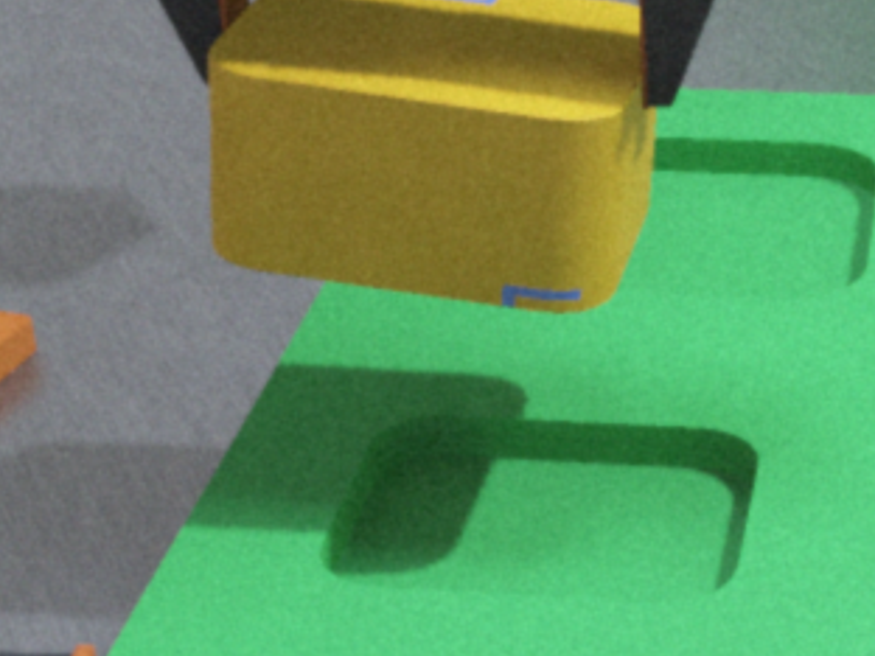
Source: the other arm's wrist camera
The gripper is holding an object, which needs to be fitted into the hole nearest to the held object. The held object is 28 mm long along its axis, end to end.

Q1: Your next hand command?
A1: Swing the object's upper end 6 deg to the left, pivoting on its leading end. Shift the object 13 mm to the right and 19 mm toward the viewer. Then guide it straight in.
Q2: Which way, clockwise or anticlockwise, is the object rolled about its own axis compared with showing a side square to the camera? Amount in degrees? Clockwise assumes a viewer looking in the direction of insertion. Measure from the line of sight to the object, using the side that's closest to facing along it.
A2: clockwise, 13 deg
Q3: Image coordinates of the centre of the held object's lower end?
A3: [437, 223]
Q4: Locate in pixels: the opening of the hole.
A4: [546, 502]
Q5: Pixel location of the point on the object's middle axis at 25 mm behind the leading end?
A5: [443, 56]
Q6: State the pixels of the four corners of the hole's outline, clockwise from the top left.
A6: [385, 412], [765, 430], [730, 606], [303, 582]
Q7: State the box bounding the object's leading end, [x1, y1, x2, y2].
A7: [193, 136, 657, 322]
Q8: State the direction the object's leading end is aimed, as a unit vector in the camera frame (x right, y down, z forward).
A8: [-0.09, 0.88, 0.47]
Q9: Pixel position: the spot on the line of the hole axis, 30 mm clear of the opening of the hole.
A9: [535, 312]
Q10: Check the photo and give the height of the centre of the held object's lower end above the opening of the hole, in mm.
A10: 35 mm
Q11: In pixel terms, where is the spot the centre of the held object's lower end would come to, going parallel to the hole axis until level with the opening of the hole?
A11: [454, 441]
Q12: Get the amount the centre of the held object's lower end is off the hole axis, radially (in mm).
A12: 23 mm
